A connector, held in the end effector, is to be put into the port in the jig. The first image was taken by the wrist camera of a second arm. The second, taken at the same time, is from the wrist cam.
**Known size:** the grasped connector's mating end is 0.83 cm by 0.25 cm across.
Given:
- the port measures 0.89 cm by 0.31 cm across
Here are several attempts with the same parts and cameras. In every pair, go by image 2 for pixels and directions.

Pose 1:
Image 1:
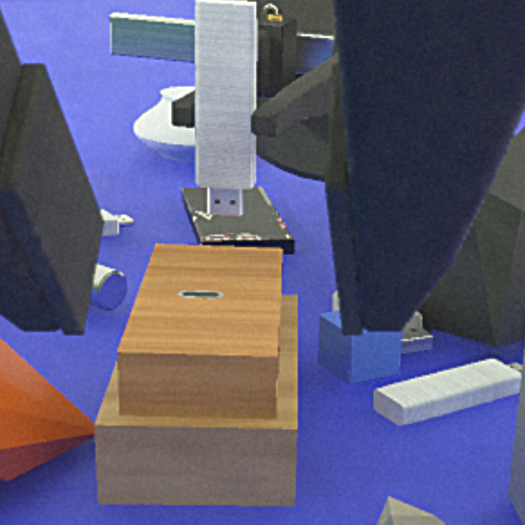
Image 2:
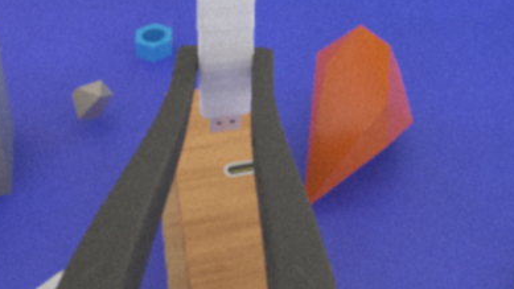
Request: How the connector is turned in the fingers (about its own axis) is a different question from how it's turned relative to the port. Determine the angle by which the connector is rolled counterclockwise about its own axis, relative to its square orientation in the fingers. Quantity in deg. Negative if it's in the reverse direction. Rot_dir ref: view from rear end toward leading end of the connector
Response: 12
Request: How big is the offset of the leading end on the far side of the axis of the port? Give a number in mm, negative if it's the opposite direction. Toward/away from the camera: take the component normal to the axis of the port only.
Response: -4
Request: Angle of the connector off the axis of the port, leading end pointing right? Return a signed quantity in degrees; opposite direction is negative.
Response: 0
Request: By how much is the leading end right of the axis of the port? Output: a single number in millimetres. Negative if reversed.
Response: -5
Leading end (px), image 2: [225, 128]
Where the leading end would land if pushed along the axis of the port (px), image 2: [225, 179]

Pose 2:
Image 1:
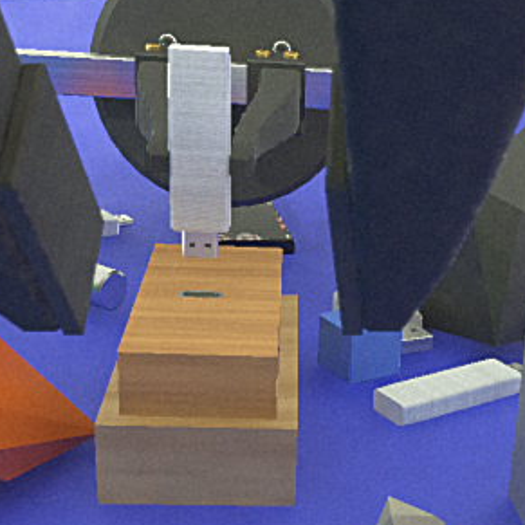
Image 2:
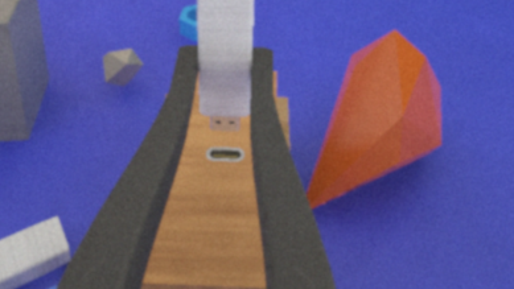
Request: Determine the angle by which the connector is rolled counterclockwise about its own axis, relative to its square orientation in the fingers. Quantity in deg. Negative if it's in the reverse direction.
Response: 0
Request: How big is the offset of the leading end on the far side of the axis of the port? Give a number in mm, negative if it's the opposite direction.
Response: 0
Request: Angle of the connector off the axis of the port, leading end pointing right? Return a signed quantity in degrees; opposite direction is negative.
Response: 0
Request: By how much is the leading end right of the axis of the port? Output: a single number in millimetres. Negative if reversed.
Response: 0
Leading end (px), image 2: [225, 128]
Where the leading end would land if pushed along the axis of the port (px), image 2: [225, 154]

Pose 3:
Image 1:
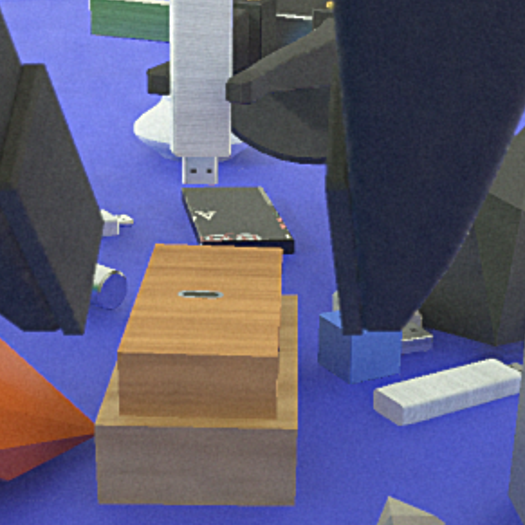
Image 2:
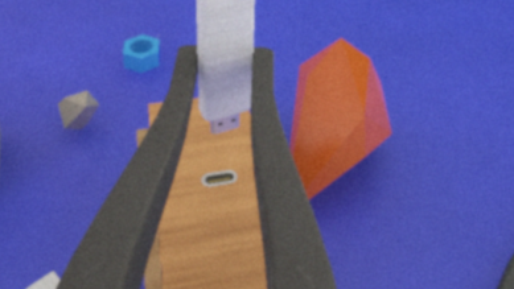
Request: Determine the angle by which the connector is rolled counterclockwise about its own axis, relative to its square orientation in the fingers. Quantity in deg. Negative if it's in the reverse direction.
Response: 25
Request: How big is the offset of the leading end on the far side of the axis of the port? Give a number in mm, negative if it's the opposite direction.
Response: -7
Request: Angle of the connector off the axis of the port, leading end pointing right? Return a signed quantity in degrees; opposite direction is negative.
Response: 0
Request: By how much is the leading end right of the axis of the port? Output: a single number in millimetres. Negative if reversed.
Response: 2
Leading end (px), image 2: [225, 128]
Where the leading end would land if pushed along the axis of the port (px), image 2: [224, 196]
